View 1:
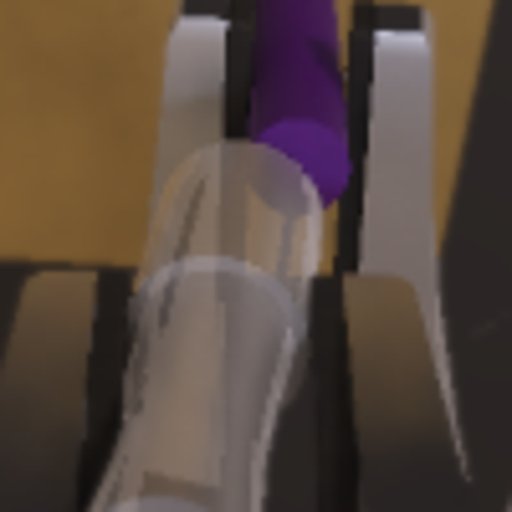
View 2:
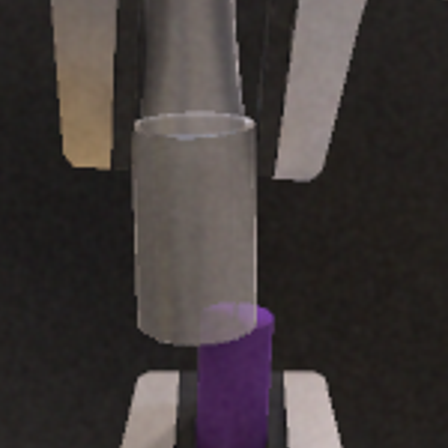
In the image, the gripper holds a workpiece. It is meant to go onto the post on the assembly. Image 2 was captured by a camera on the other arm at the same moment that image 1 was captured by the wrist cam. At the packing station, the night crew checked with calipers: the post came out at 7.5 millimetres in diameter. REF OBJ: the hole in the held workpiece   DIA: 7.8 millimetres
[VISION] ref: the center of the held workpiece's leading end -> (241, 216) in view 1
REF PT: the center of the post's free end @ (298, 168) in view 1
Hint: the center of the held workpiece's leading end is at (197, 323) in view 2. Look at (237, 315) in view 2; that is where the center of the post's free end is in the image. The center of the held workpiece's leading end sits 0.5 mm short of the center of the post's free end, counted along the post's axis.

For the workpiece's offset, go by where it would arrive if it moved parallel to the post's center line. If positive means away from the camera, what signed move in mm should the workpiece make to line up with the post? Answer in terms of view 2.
+3.8 mm
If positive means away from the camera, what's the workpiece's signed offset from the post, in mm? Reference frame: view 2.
-3.8 mm
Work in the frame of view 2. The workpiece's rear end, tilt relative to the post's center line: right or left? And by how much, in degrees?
left, 4°
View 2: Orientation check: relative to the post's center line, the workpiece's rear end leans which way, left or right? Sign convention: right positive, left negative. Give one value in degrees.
-4
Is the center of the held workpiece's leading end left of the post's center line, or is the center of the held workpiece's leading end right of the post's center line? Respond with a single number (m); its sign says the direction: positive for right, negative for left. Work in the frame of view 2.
-0.0039
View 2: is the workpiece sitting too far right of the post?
no
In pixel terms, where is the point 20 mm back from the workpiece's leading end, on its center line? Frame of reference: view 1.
(215, 342)
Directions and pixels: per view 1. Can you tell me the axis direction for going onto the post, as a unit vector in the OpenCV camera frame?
[0.05, -0.18, 0.98]
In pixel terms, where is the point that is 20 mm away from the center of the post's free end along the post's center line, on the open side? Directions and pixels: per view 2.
(246, 125)
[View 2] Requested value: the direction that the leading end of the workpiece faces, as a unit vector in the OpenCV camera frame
[0.02, 0.98, 0.19]
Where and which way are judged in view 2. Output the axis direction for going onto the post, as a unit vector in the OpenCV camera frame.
[-0.04, 0.98, 0.19]
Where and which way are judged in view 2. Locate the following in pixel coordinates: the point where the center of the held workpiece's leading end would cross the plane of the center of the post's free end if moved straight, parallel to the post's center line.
(197, 328)
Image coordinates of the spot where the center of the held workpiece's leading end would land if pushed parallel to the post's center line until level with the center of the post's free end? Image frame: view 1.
(241, 214)
